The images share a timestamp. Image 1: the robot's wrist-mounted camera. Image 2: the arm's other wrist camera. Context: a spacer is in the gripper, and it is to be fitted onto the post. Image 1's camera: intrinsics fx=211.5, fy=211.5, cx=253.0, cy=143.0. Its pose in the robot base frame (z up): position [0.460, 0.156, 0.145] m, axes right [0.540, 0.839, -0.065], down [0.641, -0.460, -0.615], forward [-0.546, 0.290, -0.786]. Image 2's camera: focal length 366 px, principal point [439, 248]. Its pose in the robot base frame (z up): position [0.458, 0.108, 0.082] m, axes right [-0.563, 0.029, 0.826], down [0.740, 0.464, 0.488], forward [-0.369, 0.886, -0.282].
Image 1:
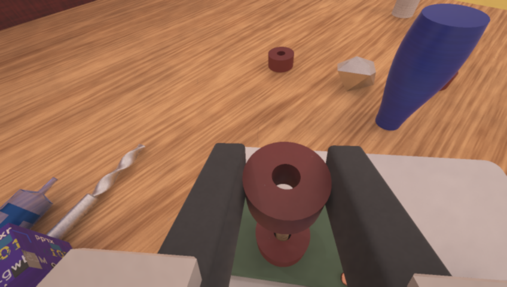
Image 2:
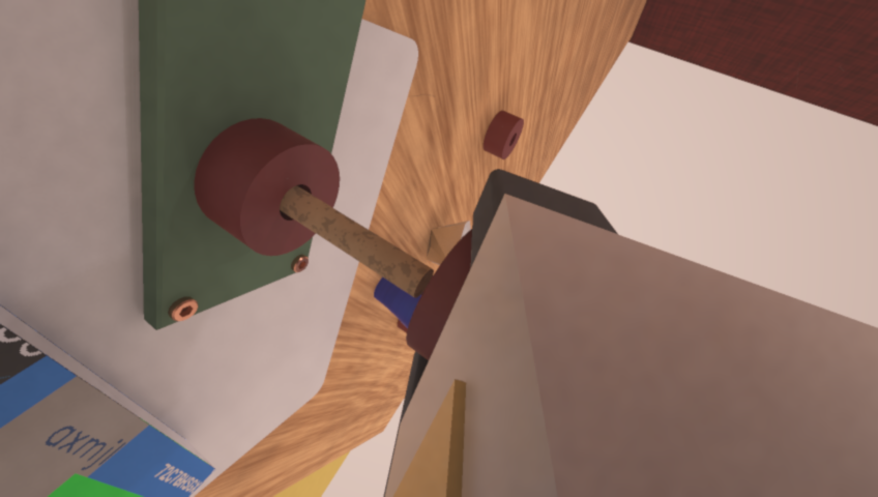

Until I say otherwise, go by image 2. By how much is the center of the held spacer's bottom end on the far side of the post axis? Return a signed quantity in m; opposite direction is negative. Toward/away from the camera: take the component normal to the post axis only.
+0.0009
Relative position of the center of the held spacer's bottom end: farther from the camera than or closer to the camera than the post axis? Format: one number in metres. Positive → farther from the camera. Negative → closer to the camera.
+0.0009
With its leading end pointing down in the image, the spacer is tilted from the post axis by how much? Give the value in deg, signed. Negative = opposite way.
-0.4
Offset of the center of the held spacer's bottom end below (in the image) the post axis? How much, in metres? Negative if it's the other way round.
-0.0023
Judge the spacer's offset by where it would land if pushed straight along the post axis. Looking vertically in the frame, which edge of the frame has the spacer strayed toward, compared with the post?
The top edge
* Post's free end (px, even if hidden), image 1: [286, 204]
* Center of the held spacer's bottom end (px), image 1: [283, 195]
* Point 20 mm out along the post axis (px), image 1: [290, 181]
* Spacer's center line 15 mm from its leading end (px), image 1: [285, 176]
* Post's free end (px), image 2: [424, 283]
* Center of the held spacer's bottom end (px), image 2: [447, 285]
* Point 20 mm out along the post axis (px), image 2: [505, 335]
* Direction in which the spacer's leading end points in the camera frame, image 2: [-0.82, -0.49, 0.28]
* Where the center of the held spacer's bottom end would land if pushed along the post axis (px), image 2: [430, 275]
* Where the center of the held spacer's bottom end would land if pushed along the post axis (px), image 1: [283, 199]
